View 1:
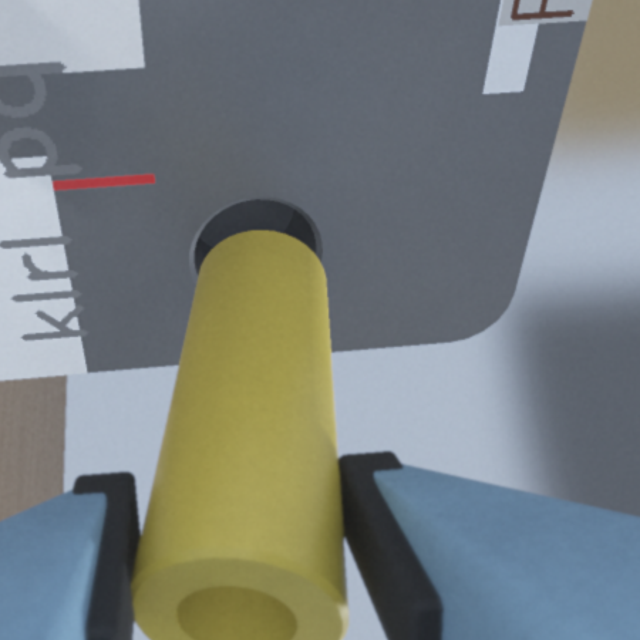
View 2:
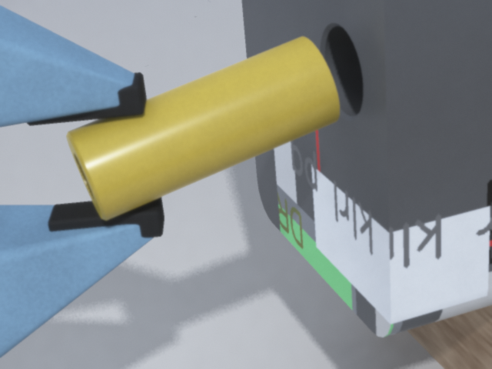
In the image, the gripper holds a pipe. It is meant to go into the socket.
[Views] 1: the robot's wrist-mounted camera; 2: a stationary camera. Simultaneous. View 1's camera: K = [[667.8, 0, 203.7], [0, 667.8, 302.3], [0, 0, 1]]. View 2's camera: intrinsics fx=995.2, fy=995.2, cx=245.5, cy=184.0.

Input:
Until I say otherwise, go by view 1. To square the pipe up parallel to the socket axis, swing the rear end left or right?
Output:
Right

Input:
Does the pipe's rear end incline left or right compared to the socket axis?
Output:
Left

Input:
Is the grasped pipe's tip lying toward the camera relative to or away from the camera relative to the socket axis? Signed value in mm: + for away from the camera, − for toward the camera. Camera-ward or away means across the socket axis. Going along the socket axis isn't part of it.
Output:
+1

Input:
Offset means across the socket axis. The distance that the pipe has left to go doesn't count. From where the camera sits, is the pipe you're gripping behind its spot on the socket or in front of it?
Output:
Behind

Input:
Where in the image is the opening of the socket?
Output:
(256, 258)

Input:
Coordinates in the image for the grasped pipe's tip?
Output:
(261, 286)

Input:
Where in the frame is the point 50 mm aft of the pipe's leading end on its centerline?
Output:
(239, 575)

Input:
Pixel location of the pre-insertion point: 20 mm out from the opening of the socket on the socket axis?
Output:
(276, 331)

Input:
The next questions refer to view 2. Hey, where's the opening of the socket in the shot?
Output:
(340, 72)

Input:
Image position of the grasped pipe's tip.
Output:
(317, 79)

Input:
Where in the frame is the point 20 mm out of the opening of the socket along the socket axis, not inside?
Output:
(256, 90)

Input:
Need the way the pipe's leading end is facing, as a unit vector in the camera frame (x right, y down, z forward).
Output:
[0.90, -0.39, 0.20]

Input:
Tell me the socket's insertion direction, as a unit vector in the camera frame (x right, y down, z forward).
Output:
[0.93, -0.22, 0.29]

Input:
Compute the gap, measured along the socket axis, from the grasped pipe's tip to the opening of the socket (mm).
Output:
6 mm

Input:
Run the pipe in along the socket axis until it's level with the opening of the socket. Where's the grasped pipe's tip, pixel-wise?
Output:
(343, 74)

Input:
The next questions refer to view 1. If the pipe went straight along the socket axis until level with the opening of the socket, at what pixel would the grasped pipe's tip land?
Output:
(255, 265)
